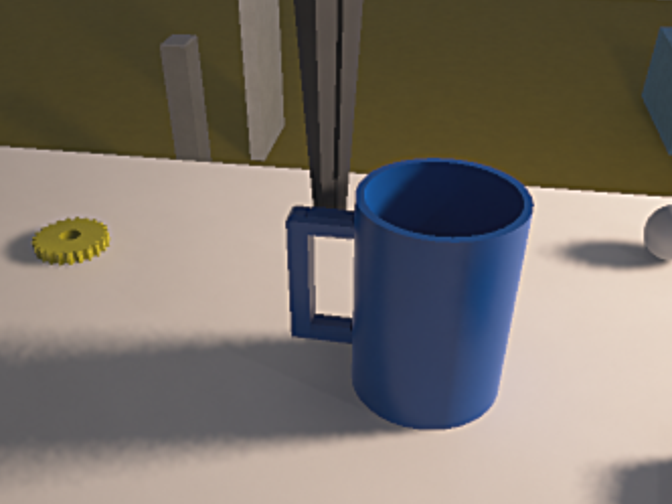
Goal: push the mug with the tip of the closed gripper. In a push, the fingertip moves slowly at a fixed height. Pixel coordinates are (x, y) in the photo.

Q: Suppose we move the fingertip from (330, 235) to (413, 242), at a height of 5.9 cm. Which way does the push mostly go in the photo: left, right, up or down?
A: right

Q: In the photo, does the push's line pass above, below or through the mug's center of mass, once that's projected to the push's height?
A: Above it

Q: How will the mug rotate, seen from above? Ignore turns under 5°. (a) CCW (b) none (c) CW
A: c
